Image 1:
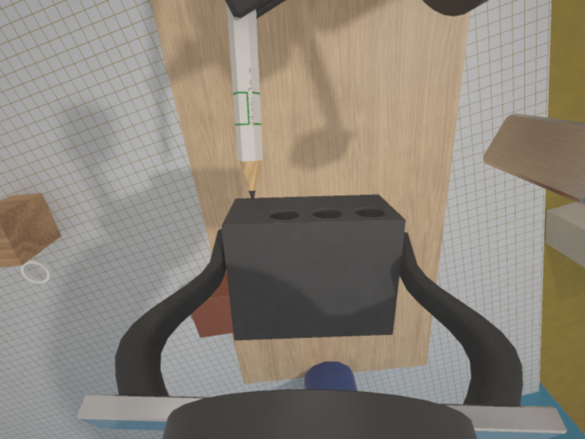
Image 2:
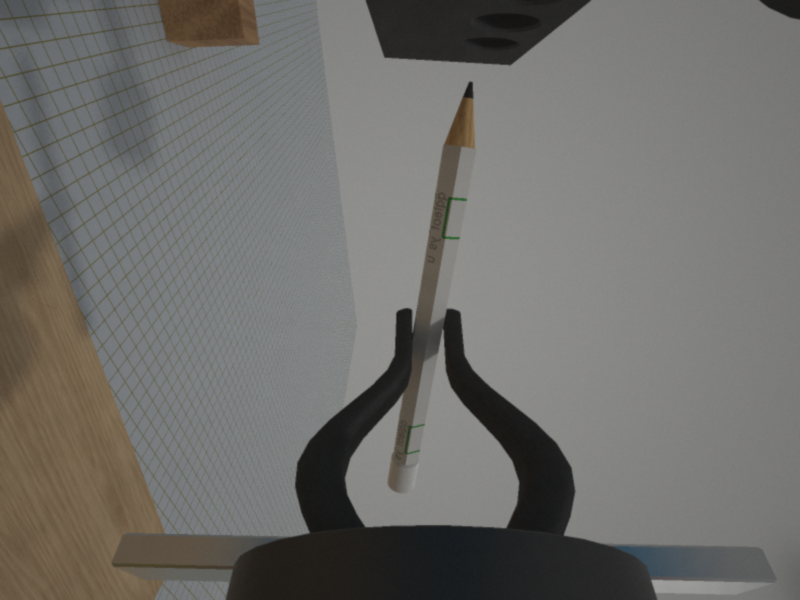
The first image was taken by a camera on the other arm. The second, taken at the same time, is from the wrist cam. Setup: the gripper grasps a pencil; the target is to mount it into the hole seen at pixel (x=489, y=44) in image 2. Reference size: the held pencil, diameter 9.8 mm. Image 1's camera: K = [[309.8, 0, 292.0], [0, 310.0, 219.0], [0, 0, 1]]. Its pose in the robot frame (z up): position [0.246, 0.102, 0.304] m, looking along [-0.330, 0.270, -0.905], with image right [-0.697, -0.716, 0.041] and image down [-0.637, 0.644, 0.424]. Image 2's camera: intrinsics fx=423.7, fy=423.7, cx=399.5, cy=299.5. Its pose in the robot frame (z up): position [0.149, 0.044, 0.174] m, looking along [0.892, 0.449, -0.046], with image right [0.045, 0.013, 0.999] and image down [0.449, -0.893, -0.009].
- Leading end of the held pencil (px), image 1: [252, 199]
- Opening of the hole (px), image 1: [284, 214]
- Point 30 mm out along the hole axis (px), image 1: [281, 137]
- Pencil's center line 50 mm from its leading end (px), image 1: [244, 62]
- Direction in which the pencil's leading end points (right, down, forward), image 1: [0.02, 0.96, 0.28]
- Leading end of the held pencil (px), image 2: [470, 81]
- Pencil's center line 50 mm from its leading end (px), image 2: [438, 268]
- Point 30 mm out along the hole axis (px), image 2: [473, 183]
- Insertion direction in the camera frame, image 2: [0.06, -0.94, -0.35]
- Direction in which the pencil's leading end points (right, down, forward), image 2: [0.14, -0.93, -0.34]
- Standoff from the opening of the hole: 6.0 mm
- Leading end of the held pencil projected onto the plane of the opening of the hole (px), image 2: [473, 55]
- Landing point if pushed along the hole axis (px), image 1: [253, 213]
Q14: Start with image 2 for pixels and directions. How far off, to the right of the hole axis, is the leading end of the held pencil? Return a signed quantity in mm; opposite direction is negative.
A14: -3.4
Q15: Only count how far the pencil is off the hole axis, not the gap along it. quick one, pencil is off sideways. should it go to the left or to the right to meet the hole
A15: to the right
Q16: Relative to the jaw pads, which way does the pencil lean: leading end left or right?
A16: Right
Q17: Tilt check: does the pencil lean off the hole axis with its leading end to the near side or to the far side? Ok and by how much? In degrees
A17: Far side, 1°
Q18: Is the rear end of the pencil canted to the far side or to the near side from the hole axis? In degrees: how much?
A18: Near side, 1°
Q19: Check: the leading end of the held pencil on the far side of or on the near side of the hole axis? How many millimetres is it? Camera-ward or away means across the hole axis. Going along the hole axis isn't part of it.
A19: Far side, 12.3 mm
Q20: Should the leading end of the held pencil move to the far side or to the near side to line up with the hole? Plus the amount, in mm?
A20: Near side, 12.3 mm
